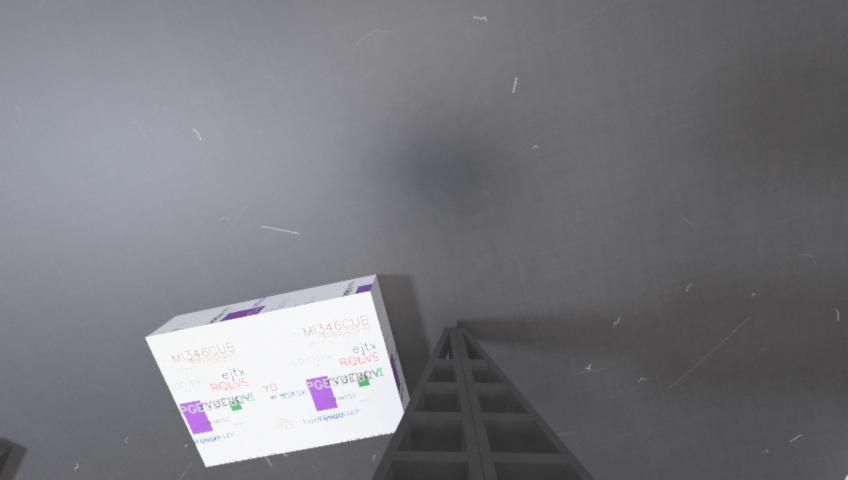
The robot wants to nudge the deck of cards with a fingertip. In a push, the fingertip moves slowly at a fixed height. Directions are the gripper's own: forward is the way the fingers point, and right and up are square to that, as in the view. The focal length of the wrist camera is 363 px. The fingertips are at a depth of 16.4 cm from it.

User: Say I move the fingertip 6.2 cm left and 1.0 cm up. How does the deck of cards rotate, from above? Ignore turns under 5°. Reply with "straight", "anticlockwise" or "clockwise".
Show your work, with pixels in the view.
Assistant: The push goes from [454, 336] to [316, 312].
In the view, it goes mostly left.
The center of mass is at [290, 371].
The push's line passes above the center of mass.
Pushing left, above the center of mass, turns it counterclockwise.
Answer: anticlockwise
